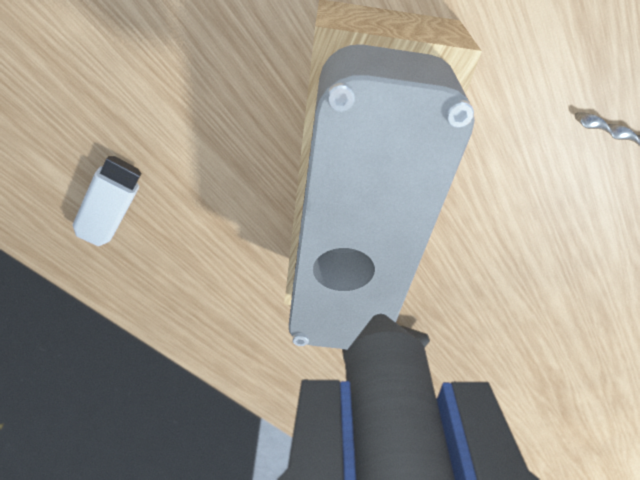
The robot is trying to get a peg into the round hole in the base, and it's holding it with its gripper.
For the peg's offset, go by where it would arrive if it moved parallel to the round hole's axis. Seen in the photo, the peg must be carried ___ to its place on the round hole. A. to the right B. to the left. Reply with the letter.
B

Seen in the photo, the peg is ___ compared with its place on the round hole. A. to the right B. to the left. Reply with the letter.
A

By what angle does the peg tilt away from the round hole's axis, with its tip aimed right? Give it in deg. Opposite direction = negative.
-2

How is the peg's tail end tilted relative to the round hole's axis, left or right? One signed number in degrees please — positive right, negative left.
2

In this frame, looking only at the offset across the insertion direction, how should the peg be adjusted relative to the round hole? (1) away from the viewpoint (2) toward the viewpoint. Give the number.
1

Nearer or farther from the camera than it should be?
nearer
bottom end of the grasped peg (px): (379, 319)
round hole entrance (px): (343, 270)
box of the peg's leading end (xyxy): [371, 313, 388, 324]
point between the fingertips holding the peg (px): (392, 396)
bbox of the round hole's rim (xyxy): [312, 247, 374, 291]
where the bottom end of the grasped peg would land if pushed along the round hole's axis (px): (374, 250)
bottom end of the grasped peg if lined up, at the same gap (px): (344, 338)
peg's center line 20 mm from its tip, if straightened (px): (385, 386)
